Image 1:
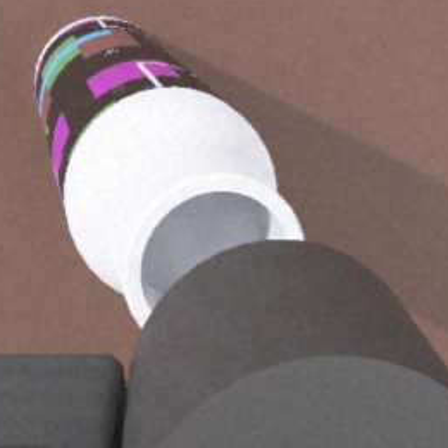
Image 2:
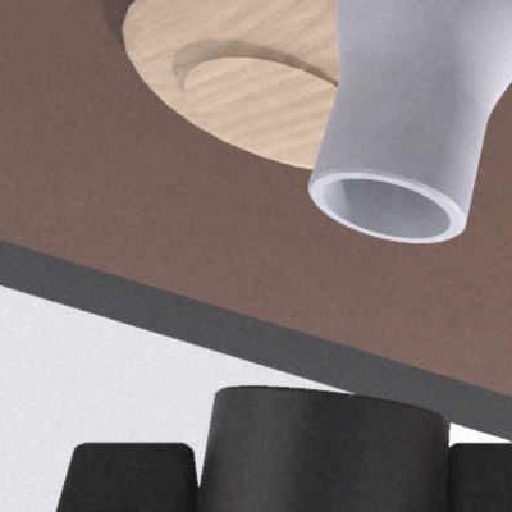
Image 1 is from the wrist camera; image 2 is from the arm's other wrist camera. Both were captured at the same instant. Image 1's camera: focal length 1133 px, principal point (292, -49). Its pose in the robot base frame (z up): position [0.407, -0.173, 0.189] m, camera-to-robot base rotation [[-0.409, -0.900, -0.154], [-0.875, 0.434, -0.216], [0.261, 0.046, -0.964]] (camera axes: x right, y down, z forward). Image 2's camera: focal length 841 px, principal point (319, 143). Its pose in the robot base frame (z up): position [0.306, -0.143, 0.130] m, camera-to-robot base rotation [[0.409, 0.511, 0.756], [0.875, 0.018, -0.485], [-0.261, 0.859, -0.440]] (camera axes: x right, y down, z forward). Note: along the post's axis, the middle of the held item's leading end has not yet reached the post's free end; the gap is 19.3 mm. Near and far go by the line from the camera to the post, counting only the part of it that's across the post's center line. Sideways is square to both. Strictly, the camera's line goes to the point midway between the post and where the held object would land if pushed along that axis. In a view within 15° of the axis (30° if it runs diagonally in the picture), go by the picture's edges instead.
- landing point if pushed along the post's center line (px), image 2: (384, 201)
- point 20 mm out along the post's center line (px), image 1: (277, 363)
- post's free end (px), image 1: (217, 267)
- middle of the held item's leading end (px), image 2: (332, 406)
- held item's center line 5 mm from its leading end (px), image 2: (325, 470)
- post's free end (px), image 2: (385, 210)
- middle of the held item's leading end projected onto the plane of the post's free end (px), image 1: (219, 289)
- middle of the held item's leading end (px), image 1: (277, 387)
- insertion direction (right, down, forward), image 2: [0.26, -0.86, 0.44]

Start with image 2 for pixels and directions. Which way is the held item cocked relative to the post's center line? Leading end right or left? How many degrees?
8 deg left

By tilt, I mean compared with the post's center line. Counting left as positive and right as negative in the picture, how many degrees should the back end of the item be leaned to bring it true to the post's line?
8°
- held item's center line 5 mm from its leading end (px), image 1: (285, 417)

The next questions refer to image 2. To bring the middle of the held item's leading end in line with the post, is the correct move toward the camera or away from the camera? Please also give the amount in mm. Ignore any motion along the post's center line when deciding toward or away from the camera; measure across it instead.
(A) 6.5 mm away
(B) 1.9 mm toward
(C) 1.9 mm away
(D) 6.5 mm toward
C

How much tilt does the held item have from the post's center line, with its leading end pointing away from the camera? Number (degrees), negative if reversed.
-3

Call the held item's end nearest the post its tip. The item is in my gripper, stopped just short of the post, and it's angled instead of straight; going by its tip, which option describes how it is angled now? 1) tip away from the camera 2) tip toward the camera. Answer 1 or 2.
2
